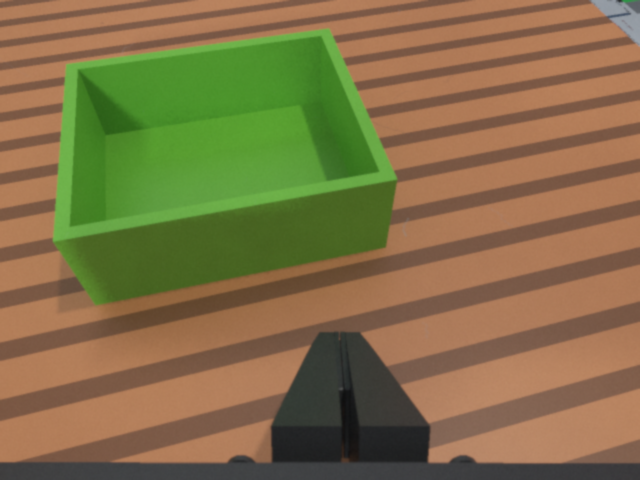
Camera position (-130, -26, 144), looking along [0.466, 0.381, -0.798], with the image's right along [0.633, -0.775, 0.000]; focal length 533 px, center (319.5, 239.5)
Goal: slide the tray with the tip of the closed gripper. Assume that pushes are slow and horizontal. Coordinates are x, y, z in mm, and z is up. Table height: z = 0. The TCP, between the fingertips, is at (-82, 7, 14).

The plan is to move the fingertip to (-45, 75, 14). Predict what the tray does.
It slides, and turns counterclockwise by about 5° (seen from above).
